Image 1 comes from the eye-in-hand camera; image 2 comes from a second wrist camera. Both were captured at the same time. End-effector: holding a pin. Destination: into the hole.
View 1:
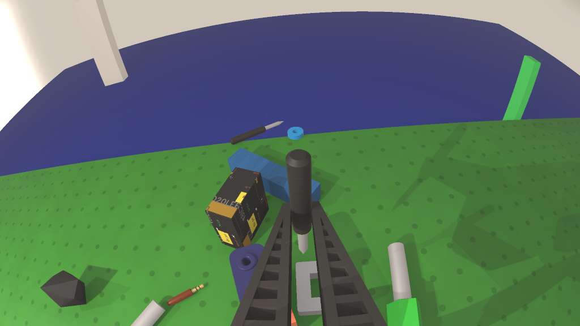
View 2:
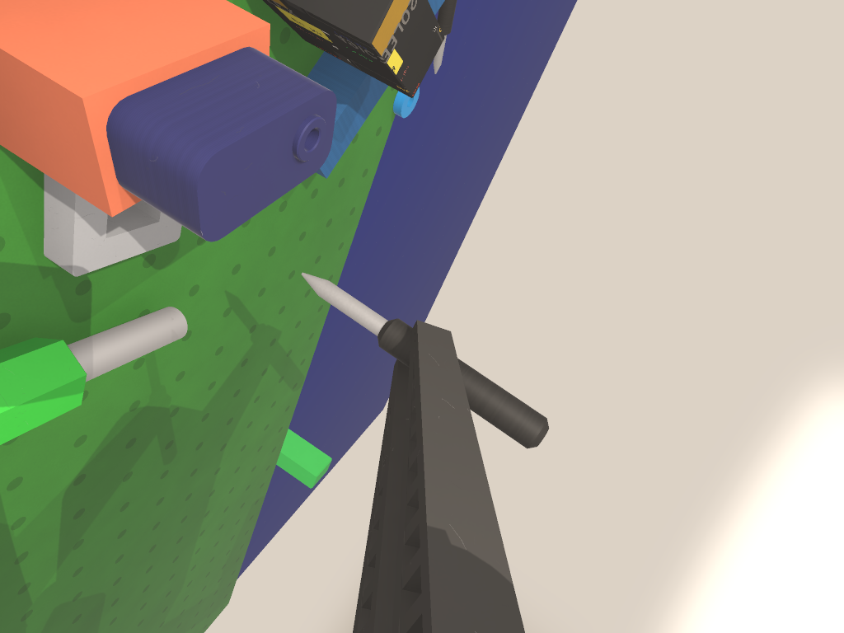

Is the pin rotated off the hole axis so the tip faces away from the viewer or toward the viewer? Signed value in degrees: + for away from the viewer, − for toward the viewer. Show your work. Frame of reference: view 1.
If it were straight, the pin would be seen about 28° from end-on
It's seen about 26° from end-on
Its rear end leans 28 - 26 = 2° toward the viewer, so its tip points away from the viewer
=> 2

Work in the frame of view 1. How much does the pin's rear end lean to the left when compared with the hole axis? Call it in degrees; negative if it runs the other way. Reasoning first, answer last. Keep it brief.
Tip at (303, 253)
50 mm back along its center line: (301, 211)
If it were straight, that would be at (299, 208)
The difference has a component of 1.2 px to the right
At about 1.91 px/mm, that's 1.2 / 1.91 = 0.6 mm
Its rear end leans asin(0.6 / 50) = 1° that way, so its tip points to the left
=> -1

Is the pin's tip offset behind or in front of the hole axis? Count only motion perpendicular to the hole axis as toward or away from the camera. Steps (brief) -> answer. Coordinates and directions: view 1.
View 1: tip at (303, 253), hole at (246, 261)
View 2: tip at (302, 273), hole at (312, 140)
Let g be the gap along the axis, d the offset away from view 1's camera, and s the offset to the right in view 1
s ≈ 39.4 mm
In view 1 it looks -12.0 mm out along the axis: 0.49 g + 0.85 d - 0.17 s = -12.0
In view 2 it looks 15.5 mm out along the axis: 0.89 g + 0.37 d + 0.28 s = 15.5
Solving: g = 10.0 mm, d = -12.0 mm
=> in front

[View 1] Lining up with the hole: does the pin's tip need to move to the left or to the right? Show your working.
Tip at (303, 253), hole at (246, 261)
Gap along the axis ≈ 9.8 mm
Pushed straight in, it lands at (304, 259)
Its miss has a component of 56.1 px to the right
Scale that way ≈ 1.43 px/mm
Offset = 56.1 / 1.43 = 39.2 mm
=> left
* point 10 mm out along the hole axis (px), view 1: (243, 254)
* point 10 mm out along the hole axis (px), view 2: (341, 156)
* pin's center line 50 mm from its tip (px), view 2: (430, 360)
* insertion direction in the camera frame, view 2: [-0.84, -0.52, 0.17]
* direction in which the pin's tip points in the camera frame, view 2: [-0.82, -0.54, 0.18]
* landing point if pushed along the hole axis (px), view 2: (278, 258)

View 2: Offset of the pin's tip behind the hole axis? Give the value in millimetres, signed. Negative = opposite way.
19.2

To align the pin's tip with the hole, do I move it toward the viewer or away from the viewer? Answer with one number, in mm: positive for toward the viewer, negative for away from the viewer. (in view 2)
19.2

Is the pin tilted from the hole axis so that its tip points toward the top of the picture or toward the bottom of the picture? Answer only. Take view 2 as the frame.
up
